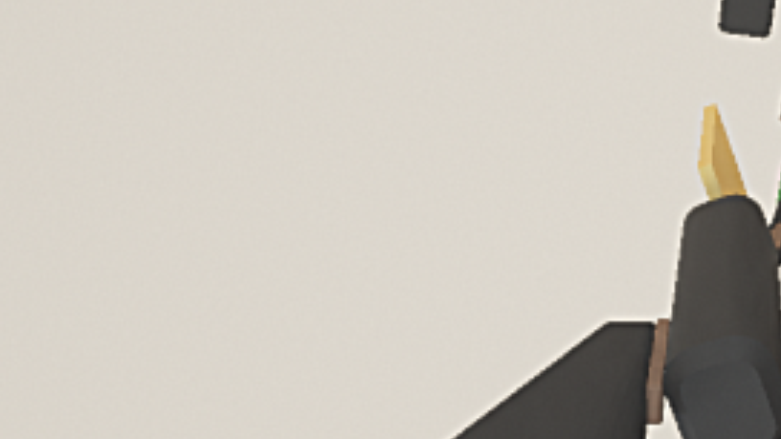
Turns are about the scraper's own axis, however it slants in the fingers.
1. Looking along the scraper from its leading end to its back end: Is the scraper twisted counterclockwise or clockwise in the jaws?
clockwise

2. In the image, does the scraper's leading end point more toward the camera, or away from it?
away

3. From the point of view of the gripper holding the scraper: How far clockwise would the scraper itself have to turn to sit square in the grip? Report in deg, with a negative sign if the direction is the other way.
18

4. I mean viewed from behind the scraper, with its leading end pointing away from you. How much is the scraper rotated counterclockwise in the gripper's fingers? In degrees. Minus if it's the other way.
18

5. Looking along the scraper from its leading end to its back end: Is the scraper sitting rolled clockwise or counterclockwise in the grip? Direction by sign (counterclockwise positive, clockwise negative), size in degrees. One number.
-18
